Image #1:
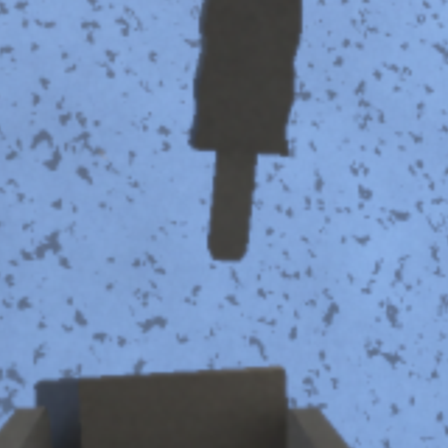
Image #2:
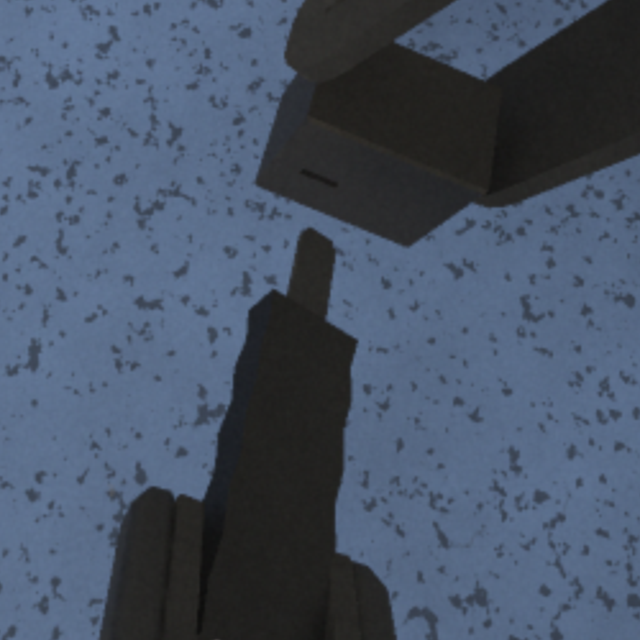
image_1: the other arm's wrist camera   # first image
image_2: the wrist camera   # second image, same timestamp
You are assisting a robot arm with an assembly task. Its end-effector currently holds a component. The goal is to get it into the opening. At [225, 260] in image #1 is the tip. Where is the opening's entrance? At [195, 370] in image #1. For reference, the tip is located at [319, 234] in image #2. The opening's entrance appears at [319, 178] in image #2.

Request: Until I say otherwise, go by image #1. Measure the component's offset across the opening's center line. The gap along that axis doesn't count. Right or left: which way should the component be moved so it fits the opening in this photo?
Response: left
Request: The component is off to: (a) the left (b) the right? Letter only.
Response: b
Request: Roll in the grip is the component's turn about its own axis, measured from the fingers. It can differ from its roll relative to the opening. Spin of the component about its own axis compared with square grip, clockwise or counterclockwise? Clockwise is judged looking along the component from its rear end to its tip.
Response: Clockwise
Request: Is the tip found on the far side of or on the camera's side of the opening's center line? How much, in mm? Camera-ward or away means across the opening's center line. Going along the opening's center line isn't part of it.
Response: Camera's side, 10 mm
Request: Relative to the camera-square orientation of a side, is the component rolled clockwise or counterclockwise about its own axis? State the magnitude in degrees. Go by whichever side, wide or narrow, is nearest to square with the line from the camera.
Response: Unclear from this view: somewhere between 10° clockwise and 23° counterclockwise. I'd look again from closer, or from another side.
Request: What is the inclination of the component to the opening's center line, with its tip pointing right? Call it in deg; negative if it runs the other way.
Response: -9
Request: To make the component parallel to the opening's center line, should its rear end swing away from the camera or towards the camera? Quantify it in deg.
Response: Away, 19°
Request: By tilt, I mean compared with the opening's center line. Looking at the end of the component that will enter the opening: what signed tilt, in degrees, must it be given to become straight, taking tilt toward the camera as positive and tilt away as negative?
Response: 19°
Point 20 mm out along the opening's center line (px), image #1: [185, 204]
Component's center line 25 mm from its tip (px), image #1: [249, 34]
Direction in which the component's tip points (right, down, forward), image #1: [-0.09, 0.94, 0.32]
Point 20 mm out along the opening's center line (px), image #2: [279, 326]
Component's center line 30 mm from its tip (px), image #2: [273, 493]
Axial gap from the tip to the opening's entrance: 12 mm
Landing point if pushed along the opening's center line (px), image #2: [342, 144]
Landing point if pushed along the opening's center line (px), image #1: [232, 368]
